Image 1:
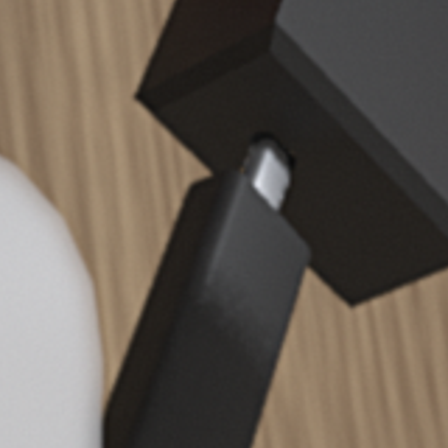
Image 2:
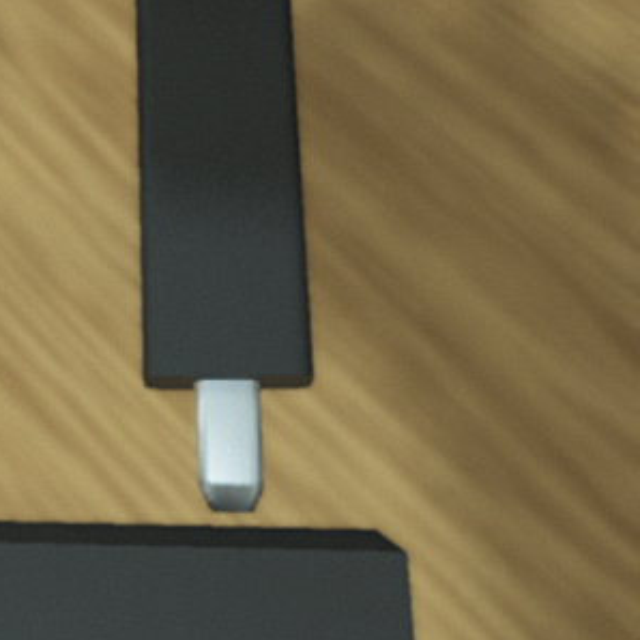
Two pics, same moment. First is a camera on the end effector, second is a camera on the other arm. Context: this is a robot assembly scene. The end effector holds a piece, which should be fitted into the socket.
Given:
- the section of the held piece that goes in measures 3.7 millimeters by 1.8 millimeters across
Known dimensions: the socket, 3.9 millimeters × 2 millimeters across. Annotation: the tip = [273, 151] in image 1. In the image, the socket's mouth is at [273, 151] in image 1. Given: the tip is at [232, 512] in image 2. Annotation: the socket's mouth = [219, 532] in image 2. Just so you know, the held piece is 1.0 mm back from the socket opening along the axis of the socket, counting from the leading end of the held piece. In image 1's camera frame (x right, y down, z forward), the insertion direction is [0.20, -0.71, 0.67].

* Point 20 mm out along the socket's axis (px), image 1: [202, 361]
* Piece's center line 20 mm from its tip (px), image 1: [201, 363]
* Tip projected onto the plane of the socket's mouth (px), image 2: [233, 531]
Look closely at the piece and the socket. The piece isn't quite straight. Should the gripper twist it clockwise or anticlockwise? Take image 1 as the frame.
anticlockwise
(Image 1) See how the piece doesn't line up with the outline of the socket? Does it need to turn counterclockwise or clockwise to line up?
counterclockwise
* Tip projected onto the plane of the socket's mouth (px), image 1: [276, 141]
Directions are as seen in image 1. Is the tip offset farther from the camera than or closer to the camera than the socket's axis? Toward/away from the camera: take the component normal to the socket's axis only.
Closer
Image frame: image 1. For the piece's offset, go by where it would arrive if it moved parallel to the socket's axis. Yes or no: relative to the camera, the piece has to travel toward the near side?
No
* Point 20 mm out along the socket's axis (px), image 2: [206, 193]
